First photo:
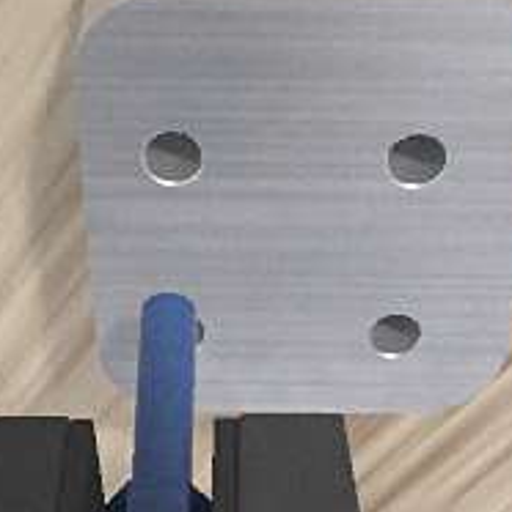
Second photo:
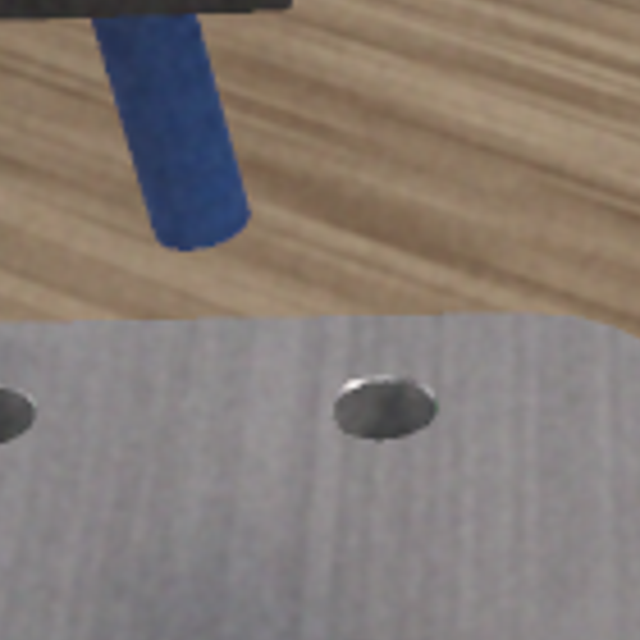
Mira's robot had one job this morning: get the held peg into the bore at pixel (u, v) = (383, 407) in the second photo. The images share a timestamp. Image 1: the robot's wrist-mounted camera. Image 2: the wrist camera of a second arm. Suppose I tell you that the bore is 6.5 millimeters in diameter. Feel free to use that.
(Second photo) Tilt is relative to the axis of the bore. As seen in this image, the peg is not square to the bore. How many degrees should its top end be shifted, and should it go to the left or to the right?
8 degrees, to the right
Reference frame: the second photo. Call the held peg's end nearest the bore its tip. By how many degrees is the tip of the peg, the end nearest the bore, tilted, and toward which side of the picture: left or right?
8° to the right
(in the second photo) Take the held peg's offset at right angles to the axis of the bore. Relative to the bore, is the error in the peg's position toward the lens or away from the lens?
Away from the lens
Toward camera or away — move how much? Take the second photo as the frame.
1.2 mm toward the camera.
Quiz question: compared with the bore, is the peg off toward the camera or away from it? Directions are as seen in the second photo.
Away from it
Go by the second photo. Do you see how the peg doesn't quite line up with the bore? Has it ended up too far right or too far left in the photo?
It's ended up too far left.
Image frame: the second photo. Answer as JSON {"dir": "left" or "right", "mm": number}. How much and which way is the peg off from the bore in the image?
{"dir": "left", "mm": 10.2}
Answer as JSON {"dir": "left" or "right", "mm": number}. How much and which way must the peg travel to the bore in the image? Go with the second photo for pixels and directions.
{"dir": "right", "mm": 10.2}
